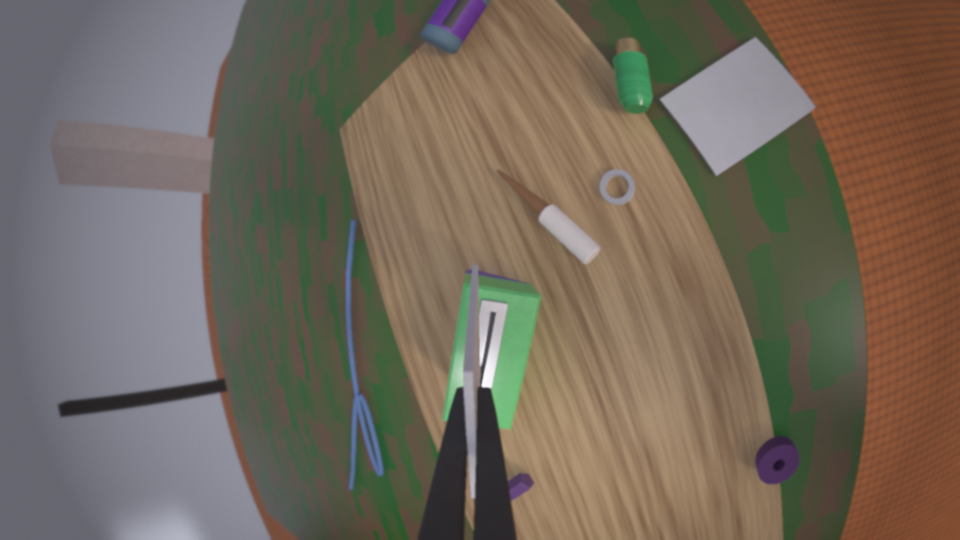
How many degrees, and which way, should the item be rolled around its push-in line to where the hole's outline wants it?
11° clockwise.

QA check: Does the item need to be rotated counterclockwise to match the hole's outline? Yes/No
No

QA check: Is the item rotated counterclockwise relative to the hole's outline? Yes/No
Yes

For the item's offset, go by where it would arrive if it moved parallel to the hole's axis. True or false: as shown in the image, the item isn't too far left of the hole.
False

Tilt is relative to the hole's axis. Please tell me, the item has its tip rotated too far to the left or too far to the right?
Too far to the right.

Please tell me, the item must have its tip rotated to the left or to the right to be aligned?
To the left.

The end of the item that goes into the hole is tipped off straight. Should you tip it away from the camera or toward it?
away

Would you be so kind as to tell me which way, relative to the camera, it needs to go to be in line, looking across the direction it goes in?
Away from the camera

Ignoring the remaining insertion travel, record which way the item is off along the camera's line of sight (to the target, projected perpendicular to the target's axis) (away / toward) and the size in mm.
Toward, 27 mm

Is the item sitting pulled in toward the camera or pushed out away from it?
Pulled in toward the camera, 27 mm.
